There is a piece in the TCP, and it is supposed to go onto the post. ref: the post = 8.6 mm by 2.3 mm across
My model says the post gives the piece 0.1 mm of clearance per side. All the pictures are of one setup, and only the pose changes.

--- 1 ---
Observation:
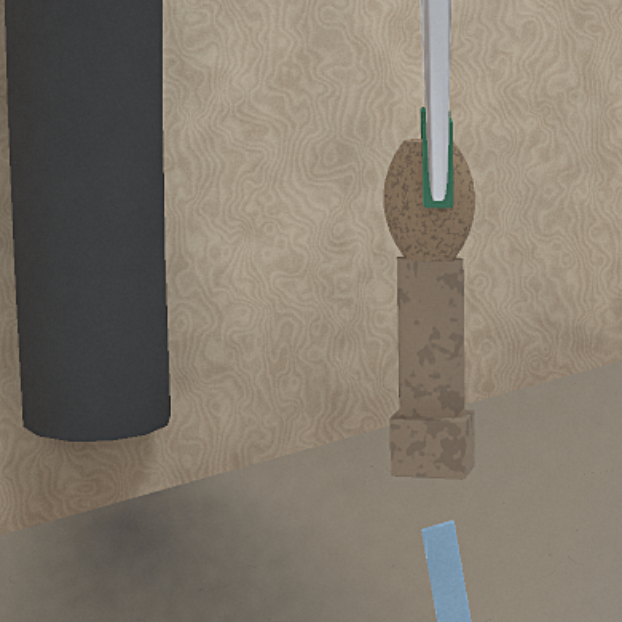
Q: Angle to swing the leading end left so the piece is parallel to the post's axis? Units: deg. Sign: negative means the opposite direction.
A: -9

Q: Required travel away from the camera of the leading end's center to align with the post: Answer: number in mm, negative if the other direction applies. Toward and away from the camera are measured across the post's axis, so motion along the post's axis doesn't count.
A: -11.2

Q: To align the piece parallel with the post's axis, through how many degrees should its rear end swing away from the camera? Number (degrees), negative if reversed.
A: -1

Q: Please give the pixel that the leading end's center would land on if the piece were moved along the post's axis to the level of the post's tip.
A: (439, 511)

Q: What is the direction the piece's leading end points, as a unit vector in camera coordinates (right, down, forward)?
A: [0.02, 0.97, 0.25]

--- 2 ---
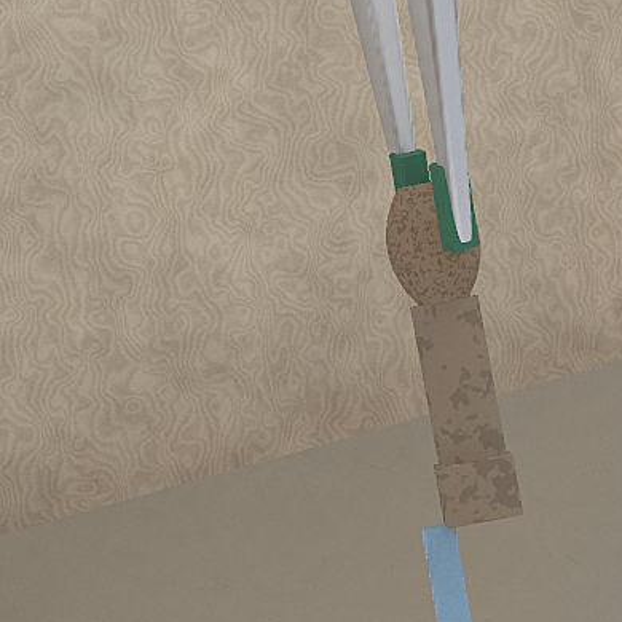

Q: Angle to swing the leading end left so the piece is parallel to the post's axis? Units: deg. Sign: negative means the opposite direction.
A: 1

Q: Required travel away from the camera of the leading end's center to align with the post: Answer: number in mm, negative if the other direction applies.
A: 4.4

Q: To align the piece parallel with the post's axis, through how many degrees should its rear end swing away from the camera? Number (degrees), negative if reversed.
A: -10

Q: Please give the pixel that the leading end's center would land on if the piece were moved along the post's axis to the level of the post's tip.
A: (484, 523)

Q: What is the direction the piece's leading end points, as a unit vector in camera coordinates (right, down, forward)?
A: [0.18, 0.98, 0.09]

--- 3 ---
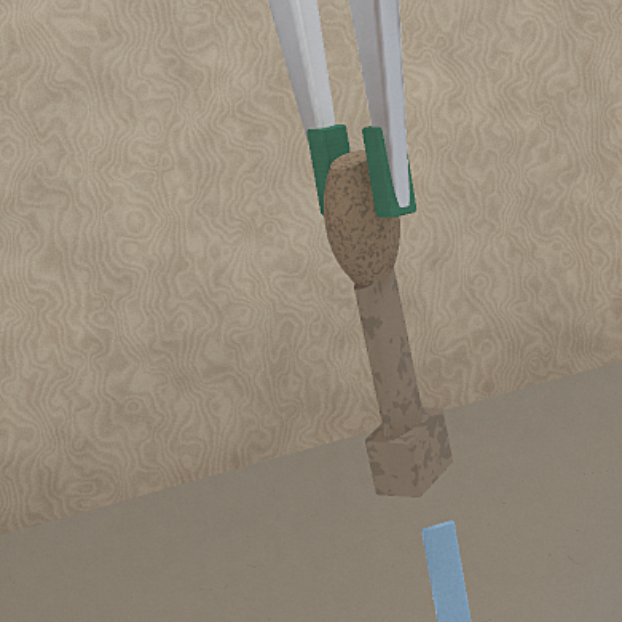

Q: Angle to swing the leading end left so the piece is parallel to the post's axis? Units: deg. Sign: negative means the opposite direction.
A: 1

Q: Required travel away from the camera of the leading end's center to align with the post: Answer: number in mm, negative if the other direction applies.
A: 2.2

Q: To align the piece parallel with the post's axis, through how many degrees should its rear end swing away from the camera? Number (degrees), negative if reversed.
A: 10

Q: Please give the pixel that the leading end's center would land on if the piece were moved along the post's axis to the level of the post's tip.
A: (424, 531)

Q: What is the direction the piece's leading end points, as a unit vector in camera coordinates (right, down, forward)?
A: [0.18, 0.89, 0.42]

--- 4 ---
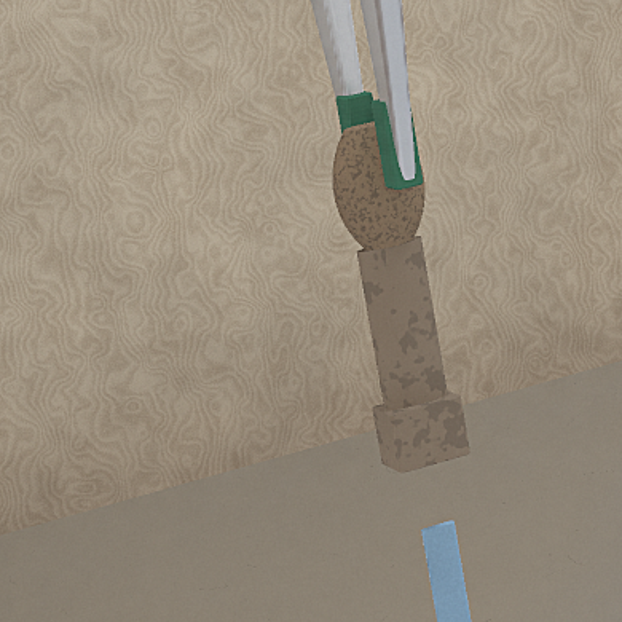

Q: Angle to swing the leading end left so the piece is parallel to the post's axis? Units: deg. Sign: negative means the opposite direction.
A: 0

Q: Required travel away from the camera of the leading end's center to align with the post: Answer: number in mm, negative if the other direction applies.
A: 0.0

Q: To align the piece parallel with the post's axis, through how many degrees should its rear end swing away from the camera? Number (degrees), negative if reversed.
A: 0

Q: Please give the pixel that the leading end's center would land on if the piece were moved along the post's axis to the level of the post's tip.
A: (437, 525)

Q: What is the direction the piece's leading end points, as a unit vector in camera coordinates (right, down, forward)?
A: [0.17, 0.95, 0.27]

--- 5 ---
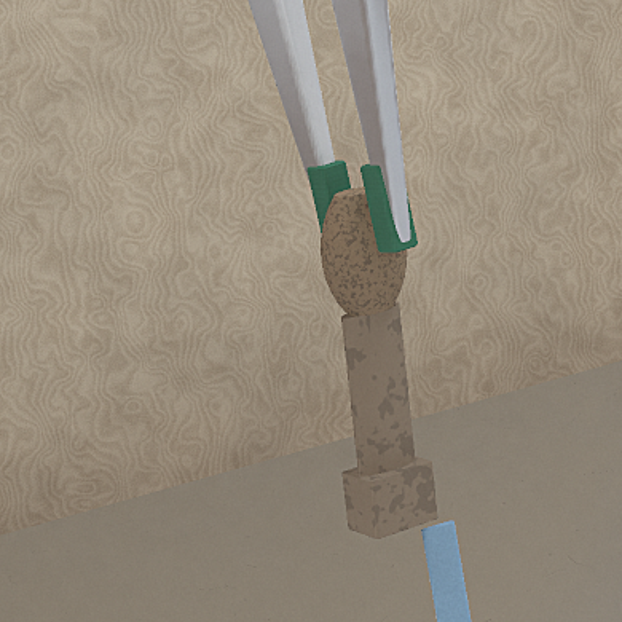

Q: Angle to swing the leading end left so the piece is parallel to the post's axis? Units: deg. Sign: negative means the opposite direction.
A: -4

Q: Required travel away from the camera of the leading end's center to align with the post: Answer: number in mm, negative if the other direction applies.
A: 3.8

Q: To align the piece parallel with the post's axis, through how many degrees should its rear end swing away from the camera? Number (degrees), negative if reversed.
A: 2

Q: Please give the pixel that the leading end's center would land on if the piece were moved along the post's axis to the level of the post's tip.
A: (395, 538)

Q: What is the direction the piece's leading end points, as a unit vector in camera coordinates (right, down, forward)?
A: [0.10, 0.95, 0.29]

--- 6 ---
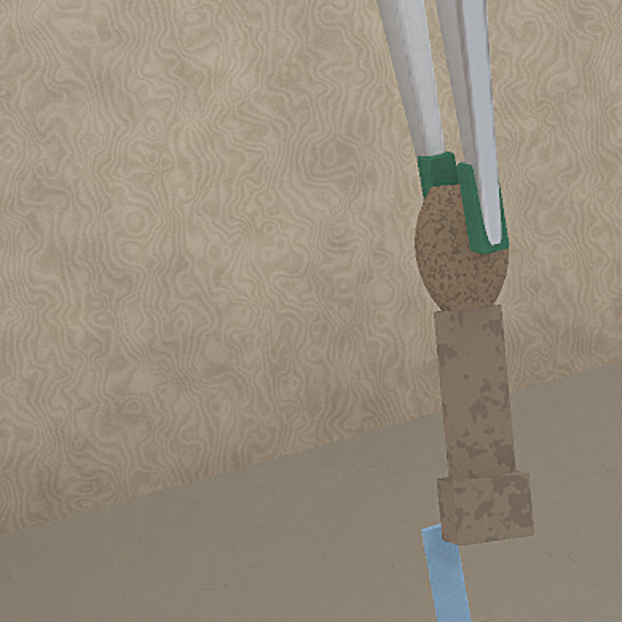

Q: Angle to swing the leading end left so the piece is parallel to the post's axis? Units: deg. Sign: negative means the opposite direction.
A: -4

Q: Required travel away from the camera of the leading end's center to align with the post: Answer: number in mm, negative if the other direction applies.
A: 25.9

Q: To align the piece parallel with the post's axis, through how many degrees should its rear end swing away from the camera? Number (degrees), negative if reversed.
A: -10

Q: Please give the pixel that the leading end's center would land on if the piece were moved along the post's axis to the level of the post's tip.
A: (490, 551)

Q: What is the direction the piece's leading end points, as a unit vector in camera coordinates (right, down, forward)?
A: [0.09, 0.99, 0.10]

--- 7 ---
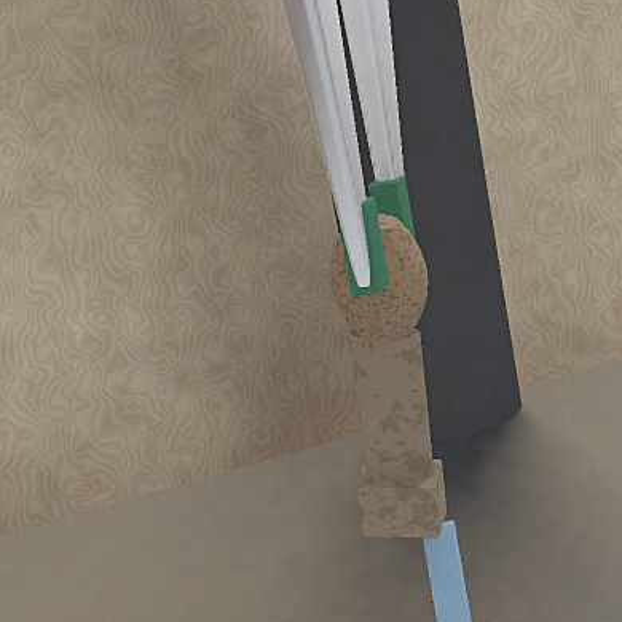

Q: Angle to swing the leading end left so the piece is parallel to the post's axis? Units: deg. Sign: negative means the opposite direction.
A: -3

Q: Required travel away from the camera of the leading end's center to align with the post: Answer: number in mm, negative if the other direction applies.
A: 2.3

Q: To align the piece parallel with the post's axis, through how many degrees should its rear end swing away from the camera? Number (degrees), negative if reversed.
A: 17

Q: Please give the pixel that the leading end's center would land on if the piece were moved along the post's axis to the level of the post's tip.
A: (407, 534)

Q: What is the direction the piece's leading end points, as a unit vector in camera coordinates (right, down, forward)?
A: [0.09, 0.84, 0.54]

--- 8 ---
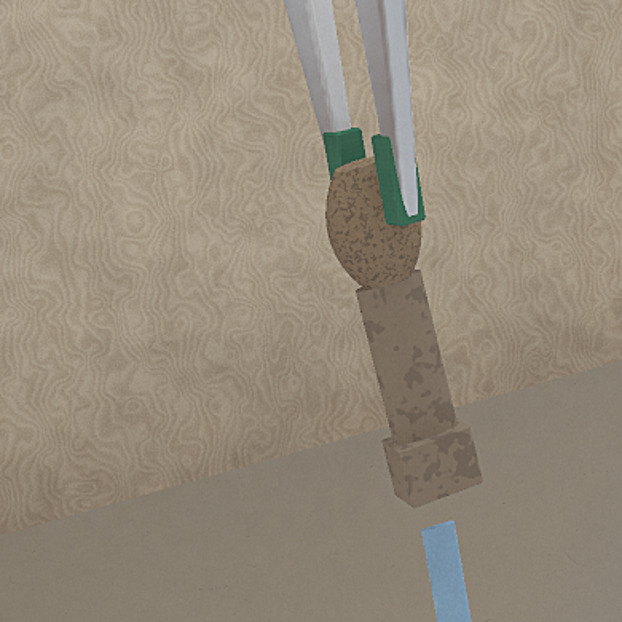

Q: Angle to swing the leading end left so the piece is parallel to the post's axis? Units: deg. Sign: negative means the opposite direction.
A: 4

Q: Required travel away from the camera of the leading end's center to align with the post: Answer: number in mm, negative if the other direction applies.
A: 6.0

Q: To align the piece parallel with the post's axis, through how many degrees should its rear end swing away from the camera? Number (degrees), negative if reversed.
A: 5

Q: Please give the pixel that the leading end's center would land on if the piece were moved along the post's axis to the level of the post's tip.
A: (446, 532)

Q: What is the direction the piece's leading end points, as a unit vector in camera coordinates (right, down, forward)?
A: [0.23, 0.91, 0.34]
